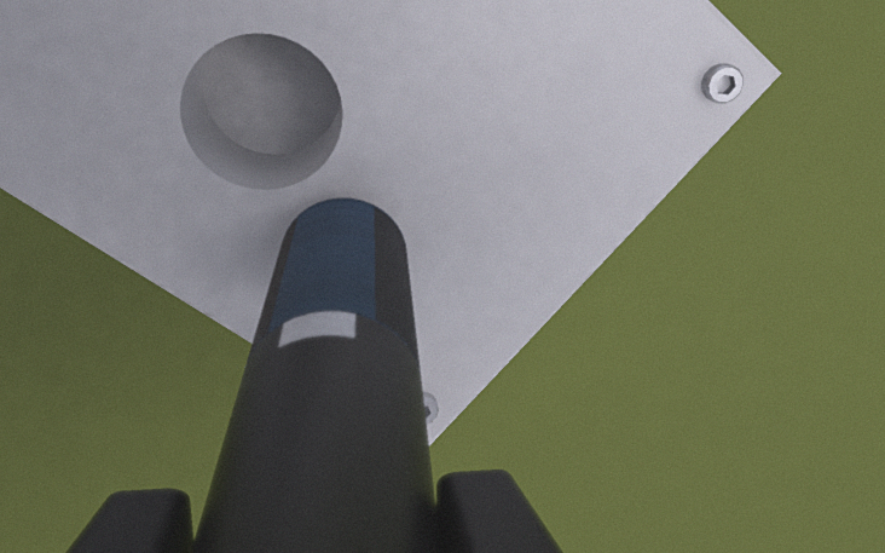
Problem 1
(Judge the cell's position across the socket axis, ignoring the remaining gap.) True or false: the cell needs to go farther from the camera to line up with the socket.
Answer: False

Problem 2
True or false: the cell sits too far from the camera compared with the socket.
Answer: True

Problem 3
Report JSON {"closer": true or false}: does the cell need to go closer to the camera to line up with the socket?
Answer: {"closer": true}

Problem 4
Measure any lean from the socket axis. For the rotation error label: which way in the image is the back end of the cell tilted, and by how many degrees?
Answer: Left, 3°

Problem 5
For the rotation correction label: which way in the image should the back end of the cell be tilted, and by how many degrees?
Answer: Right, 3°

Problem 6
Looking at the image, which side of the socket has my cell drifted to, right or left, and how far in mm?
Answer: Right, 10.8 mm

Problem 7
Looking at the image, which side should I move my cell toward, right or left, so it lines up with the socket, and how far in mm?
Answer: Left, 10.8 mm
